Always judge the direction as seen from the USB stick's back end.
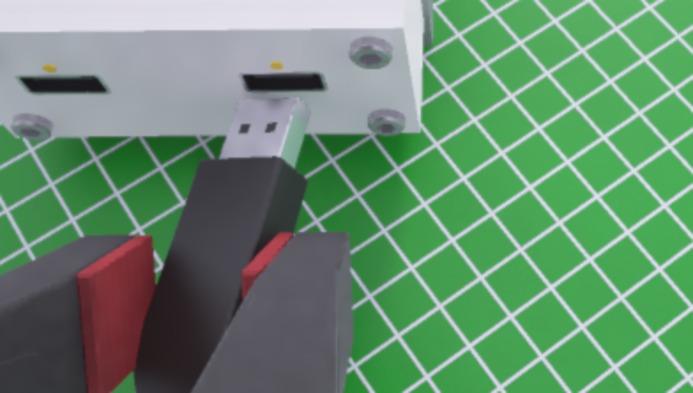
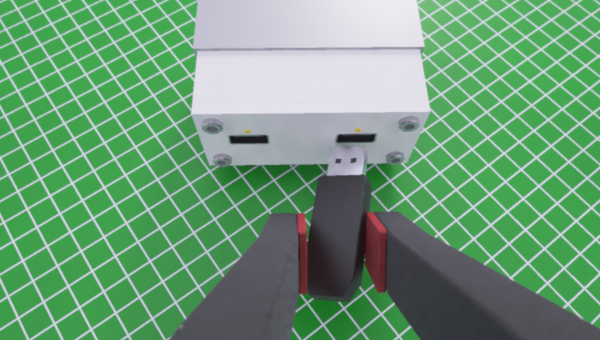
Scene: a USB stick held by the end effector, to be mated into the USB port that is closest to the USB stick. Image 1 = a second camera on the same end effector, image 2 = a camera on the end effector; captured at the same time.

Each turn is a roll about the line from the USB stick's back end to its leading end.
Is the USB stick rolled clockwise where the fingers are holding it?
No
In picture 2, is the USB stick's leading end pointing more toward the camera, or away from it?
Away
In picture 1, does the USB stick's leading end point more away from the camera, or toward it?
Away
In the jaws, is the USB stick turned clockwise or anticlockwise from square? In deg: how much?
22.4° anticlockwise
